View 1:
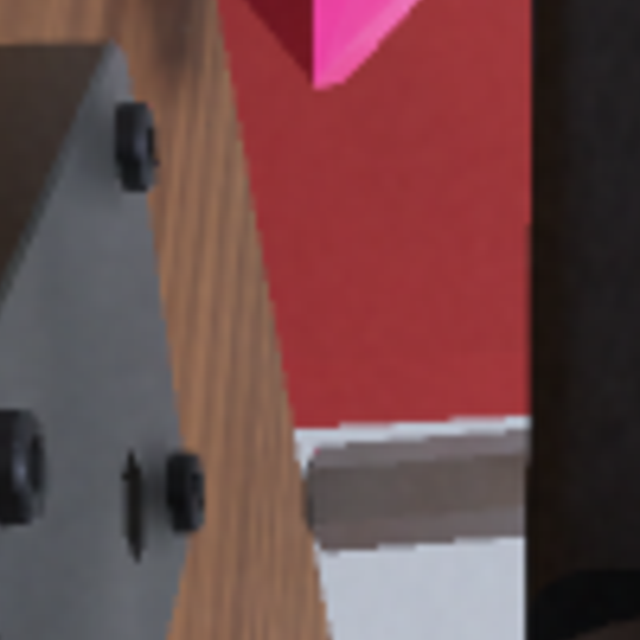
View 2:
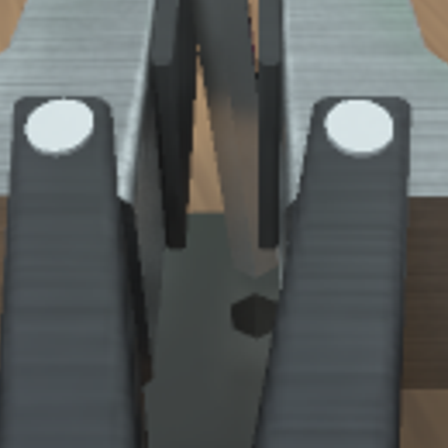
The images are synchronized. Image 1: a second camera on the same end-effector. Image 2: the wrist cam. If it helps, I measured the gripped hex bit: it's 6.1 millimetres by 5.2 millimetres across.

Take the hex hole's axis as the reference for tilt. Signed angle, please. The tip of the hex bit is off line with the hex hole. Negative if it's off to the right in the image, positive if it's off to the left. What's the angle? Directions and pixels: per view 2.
-5°
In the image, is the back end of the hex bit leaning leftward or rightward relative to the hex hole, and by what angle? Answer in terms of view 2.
Leftward, 5°
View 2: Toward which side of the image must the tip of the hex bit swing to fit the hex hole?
Left
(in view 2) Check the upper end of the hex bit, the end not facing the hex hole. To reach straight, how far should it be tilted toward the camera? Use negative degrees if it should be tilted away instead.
-7°
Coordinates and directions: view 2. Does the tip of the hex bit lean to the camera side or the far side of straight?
It leans to the far side, by 7°.
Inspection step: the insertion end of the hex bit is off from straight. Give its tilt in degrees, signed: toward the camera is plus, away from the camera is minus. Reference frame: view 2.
-7°
